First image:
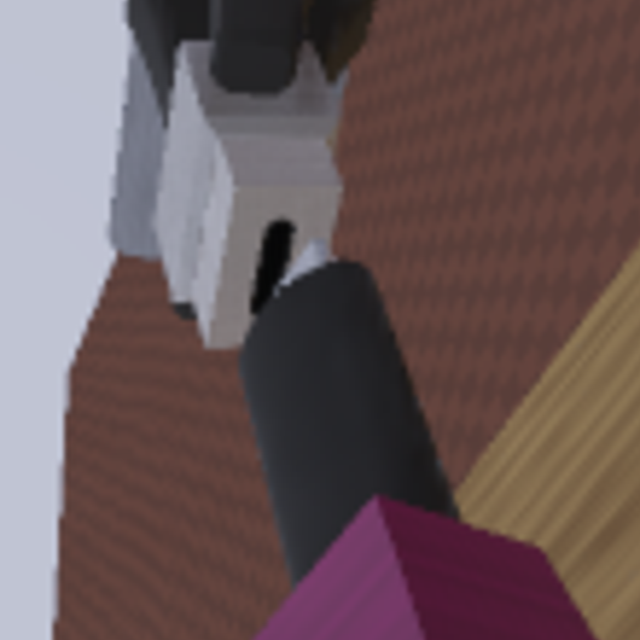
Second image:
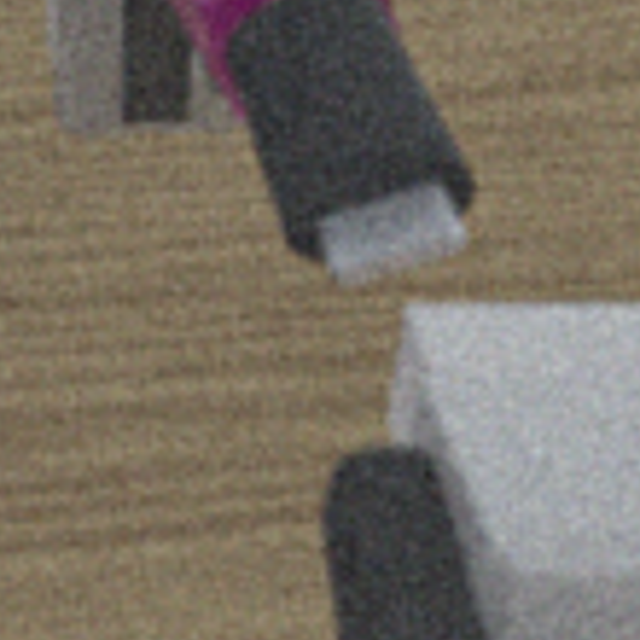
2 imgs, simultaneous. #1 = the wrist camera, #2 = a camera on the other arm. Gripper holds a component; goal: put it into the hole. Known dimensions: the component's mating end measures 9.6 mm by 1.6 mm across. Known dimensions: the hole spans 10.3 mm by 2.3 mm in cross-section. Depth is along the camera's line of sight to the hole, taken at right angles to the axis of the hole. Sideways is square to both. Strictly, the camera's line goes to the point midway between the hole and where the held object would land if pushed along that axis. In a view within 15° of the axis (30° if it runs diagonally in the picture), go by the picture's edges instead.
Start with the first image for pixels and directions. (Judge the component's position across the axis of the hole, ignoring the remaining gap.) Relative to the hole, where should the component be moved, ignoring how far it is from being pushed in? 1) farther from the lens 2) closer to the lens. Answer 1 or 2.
1
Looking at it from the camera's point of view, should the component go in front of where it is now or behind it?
behind
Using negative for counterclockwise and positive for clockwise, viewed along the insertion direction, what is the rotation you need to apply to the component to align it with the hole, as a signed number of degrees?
-22°
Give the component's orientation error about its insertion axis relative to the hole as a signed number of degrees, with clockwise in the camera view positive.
22°
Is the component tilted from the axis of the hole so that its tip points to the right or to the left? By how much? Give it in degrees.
Right, 1°
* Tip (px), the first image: x=291, y=282
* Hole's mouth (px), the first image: x=271, y=270
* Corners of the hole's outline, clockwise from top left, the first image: x=268, y=222, x=295, y=221, x=274, y=316, x=249, y=316
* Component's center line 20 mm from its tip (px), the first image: x=340, y=443
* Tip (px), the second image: x=400, y=261
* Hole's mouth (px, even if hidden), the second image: x=530, y=364
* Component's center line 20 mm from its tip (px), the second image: x=340, y=121
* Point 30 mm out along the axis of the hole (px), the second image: x=414, y=140
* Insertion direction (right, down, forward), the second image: [0.00, 0.47, -0.88]
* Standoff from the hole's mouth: 10 mm
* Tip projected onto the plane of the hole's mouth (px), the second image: x=438, y=348
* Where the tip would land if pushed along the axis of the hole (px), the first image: x=268, y=211
